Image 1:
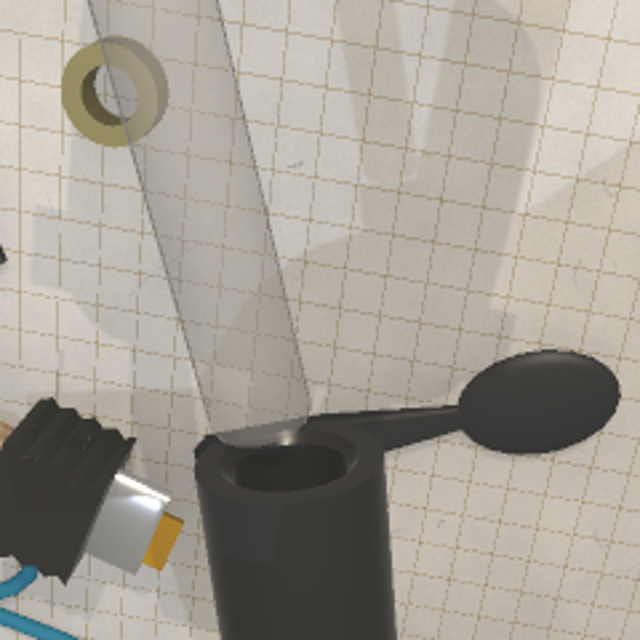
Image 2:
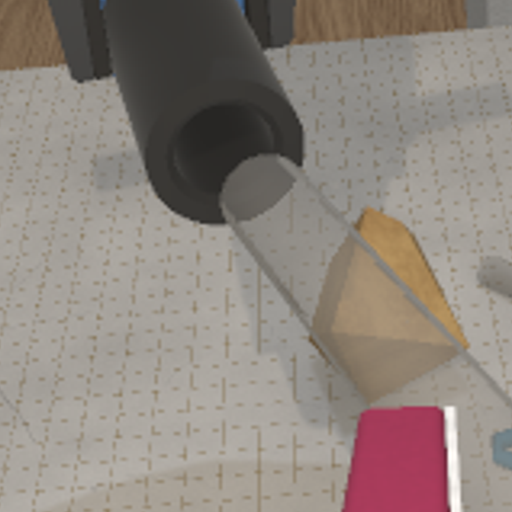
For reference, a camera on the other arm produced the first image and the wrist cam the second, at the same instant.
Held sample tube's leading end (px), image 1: x=262, y=422
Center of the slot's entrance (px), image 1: x=289, y=459
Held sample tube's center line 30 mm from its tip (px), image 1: x=180, y=105
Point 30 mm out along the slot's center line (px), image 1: x=251, y=124
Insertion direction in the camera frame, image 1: [0.06, 0.84, 0.54]
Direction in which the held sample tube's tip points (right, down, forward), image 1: [0.17, 0.78, 0.61]
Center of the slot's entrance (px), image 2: x=225, y=153
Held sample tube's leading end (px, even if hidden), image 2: x=261, y=194
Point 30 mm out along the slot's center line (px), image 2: x=284, y=290
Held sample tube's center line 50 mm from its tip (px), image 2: x=429, y=396
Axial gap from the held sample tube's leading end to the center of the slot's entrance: 2 mm
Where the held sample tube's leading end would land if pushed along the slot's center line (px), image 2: x=258, y=187
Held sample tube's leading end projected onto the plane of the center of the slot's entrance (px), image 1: x=264, y=437

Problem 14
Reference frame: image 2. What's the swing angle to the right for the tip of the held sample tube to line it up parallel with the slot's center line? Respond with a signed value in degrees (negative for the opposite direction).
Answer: 7

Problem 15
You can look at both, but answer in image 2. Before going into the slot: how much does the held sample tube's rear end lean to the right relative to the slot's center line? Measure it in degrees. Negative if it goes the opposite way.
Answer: 7

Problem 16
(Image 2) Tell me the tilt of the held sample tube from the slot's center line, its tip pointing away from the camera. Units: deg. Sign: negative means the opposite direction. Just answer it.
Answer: 4

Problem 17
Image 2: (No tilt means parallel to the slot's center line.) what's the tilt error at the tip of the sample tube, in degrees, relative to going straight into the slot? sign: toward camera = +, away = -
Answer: -4°

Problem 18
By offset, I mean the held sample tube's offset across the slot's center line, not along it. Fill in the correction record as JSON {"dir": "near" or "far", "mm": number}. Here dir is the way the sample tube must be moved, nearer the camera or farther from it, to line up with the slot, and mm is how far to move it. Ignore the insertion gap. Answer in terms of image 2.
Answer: {"dir": "near", "mm": 6}

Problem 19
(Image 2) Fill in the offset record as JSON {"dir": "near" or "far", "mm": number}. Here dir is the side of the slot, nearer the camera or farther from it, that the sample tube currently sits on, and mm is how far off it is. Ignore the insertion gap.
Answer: {"dir": "far", "mm": 6}

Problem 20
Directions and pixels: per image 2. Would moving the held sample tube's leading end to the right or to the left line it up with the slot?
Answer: Left

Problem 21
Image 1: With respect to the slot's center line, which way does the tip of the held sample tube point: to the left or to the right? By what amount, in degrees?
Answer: Right, 7°
